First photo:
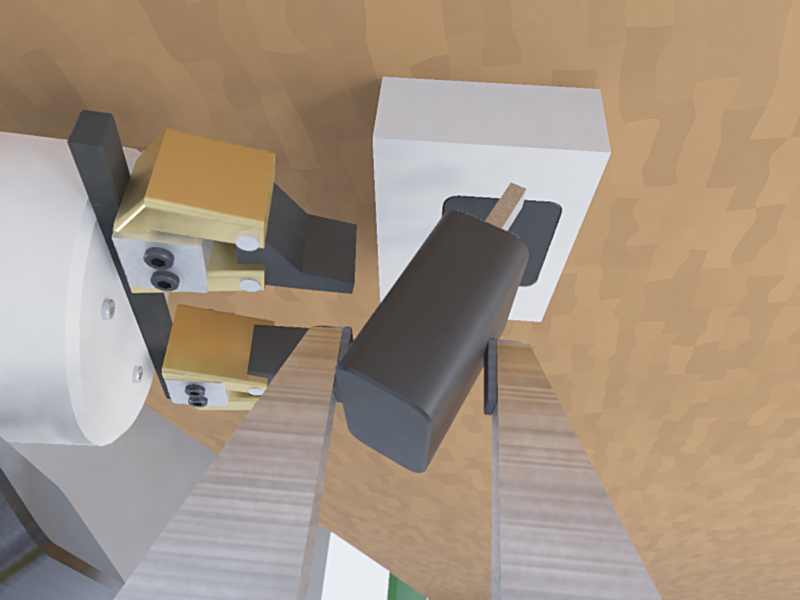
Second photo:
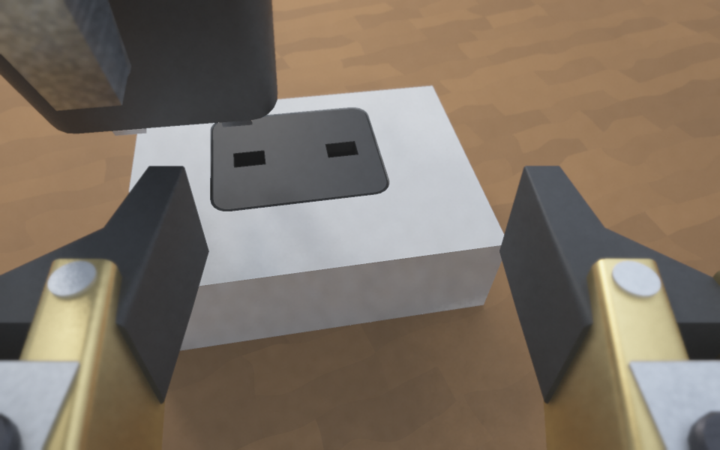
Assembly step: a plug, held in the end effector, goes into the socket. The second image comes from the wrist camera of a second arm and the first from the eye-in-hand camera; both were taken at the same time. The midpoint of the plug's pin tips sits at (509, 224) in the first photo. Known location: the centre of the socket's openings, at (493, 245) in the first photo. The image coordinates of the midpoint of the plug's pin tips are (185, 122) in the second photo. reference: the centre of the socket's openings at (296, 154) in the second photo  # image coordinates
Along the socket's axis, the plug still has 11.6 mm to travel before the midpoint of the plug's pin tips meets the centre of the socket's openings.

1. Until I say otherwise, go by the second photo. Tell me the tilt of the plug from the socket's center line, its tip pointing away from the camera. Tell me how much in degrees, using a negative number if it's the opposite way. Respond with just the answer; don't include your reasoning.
26
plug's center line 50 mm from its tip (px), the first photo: (408, 386)
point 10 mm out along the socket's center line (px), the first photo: (493, 273)
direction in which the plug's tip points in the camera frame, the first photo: [0.51, -0.73, 0.46]
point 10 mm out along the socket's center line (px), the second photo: (293, 120)
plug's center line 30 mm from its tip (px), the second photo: (146, 36)
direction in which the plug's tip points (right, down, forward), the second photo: [-0.11, 0.27, 0.96]
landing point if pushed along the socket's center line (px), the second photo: (196, 162)
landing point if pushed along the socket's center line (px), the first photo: (508, 189)
